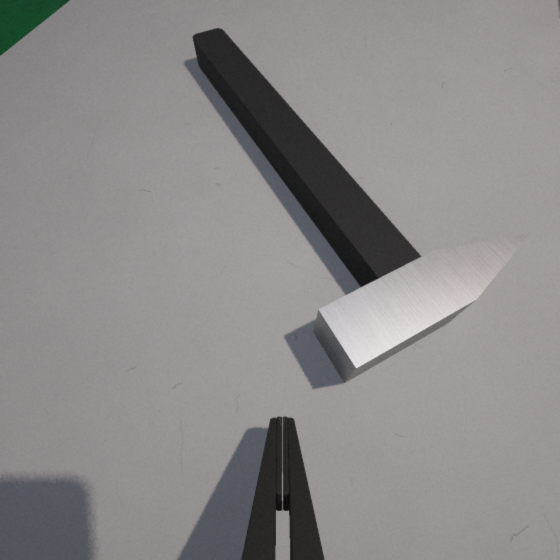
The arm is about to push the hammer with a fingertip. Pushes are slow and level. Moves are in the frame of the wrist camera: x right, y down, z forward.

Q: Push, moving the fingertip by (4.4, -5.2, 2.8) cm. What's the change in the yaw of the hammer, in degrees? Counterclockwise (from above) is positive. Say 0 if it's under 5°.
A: 0
